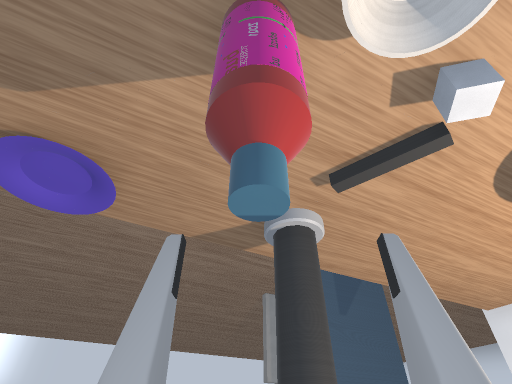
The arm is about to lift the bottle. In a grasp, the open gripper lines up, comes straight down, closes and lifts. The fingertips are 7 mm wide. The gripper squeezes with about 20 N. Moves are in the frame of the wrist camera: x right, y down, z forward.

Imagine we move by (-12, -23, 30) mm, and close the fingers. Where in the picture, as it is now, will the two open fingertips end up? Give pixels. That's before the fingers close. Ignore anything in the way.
(176, 187) and (334, 186)

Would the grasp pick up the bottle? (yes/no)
no
